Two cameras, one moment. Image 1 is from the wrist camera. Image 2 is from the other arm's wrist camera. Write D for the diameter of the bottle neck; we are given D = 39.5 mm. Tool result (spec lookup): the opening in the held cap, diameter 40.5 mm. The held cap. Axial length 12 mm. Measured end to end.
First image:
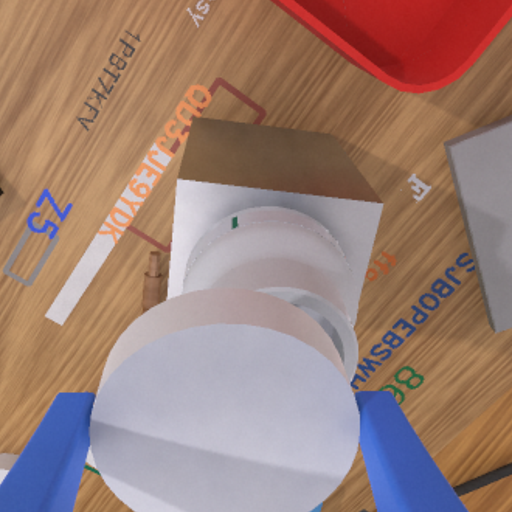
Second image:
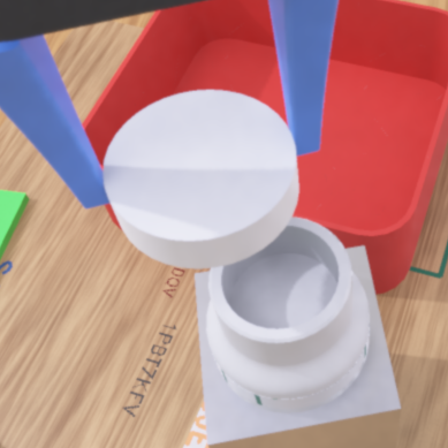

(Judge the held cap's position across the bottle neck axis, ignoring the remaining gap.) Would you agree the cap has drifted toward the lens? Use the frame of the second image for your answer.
No

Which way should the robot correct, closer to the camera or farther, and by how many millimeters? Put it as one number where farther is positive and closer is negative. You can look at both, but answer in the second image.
-12 mm

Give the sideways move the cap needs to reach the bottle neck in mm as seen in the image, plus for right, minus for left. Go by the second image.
+13 mm

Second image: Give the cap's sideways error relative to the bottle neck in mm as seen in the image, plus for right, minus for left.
-13 mm

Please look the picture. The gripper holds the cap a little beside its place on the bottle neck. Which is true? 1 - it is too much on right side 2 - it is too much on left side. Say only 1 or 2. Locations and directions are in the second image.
2
